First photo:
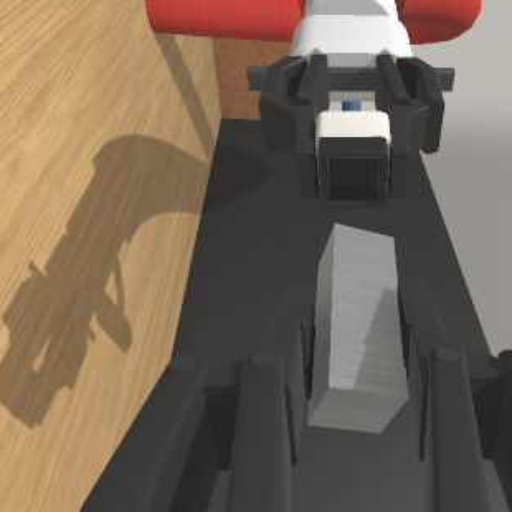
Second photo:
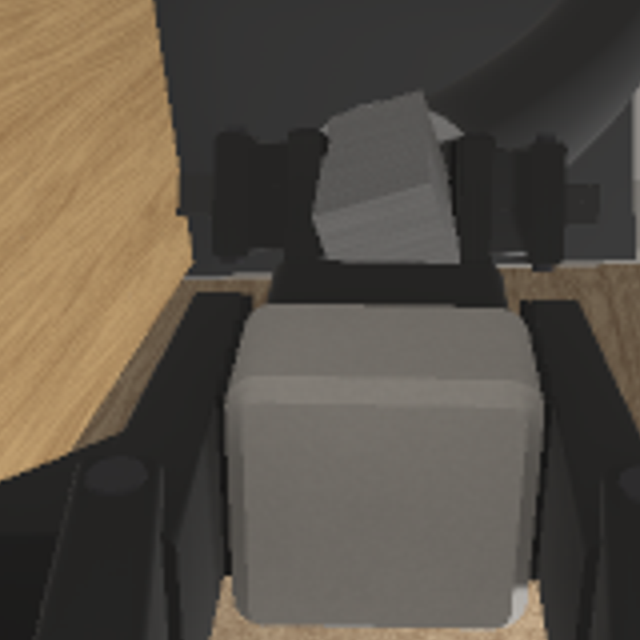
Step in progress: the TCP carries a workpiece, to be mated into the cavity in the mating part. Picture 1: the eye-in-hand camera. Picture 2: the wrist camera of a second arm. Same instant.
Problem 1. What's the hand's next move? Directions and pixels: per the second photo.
Twist the workpiece 19° anticlockwise, as seen from its rear end. Shift the workpiece 0.0057 m toward the viewer. Then push it straight in.
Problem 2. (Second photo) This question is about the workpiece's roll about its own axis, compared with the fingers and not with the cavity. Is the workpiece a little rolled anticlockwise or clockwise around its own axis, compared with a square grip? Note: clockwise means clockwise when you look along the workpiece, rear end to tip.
clockwise
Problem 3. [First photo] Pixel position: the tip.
(355, 251)
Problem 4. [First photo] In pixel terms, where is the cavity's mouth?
(353, 183)
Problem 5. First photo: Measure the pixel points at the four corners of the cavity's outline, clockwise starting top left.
(326, 161), (380, 161), (378, 202), (329, 203)
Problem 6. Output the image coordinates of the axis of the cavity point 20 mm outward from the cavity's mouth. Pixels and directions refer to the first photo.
(354, 217)
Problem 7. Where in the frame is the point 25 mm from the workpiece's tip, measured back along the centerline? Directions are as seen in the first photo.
(355, 314)
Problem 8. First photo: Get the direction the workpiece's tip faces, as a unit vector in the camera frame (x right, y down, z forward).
[-0.04, -0.72, 0.70]
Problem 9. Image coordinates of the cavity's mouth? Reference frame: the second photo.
(386, 362)
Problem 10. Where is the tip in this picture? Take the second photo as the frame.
(389, 254)
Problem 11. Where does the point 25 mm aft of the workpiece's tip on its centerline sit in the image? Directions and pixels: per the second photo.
(389, 198)
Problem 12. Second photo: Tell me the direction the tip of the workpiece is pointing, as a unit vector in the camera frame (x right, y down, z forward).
[0.02, 0.37, -0.93]
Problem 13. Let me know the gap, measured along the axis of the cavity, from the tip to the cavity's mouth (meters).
0.0421
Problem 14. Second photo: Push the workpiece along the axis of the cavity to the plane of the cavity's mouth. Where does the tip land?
(386, 403)
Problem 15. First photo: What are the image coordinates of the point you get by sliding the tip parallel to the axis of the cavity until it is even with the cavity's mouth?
(353, 171)
